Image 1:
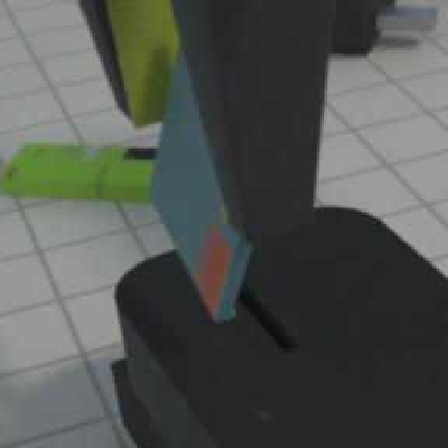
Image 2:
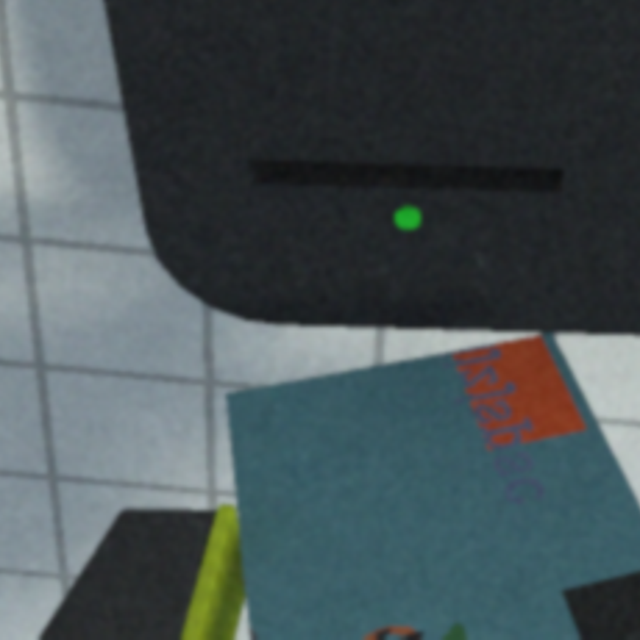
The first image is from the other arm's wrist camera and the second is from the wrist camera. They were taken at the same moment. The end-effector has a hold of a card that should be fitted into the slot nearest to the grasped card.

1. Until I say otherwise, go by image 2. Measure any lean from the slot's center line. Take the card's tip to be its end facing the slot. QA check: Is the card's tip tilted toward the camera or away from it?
The tip is tilted 15° away from the camera.

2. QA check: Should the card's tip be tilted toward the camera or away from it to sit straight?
The tip should be tilted 15° toward the camera.

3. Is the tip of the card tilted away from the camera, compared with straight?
Yes

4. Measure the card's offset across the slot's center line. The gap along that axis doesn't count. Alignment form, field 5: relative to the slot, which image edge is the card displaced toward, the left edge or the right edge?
Right edge

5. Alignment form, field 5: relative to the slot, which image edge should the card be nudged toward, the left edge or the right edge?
Left edge

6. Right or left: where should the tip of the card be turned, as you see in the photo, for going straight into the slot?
right

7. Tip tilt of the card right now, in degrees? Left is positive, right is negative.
+16°

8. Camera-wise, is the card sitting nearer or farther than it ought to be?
farther

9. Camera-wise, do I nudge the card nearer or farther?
nearer
